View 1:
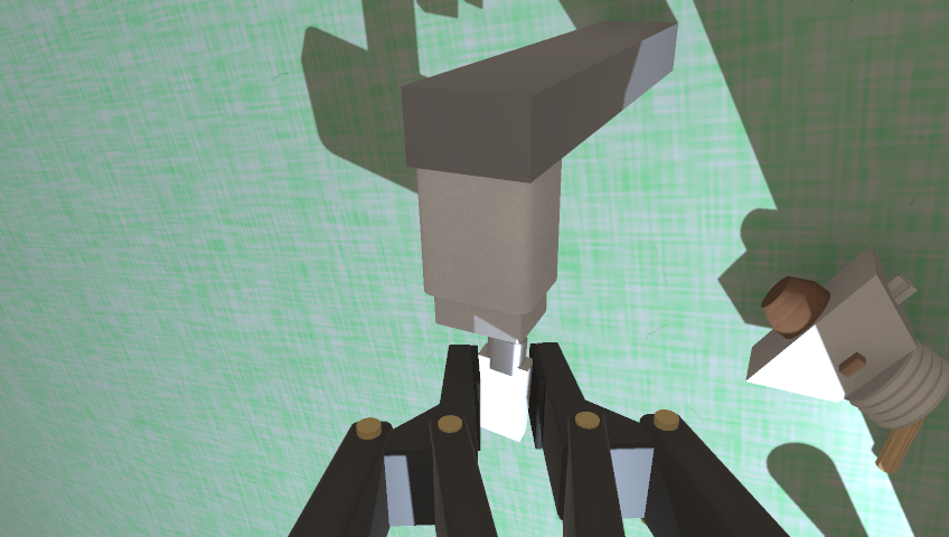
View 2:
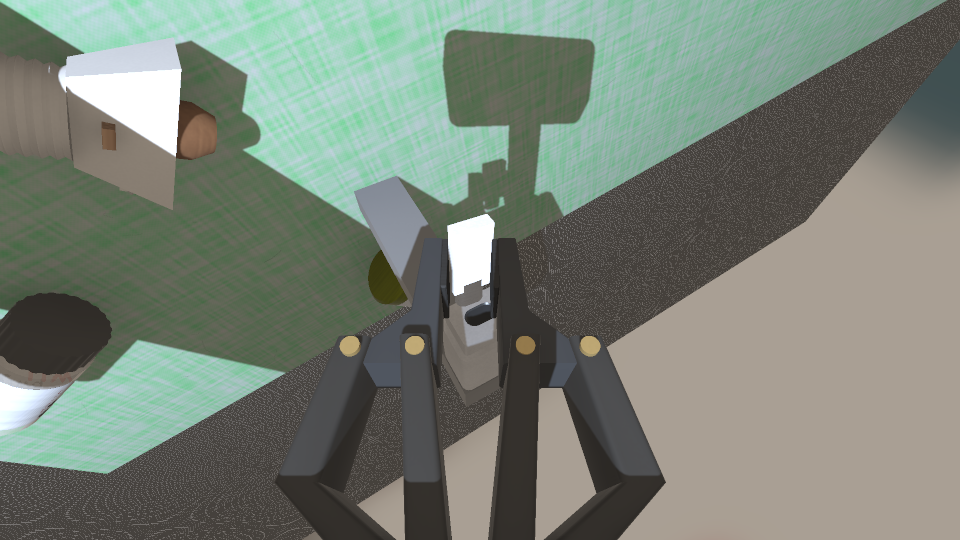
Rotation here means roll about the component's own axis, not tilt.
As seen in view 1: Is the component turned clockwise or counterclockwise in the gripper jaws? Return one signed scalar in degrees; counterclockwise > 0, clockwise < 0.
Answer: -28

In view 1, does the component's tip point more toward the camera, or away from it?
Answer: toward
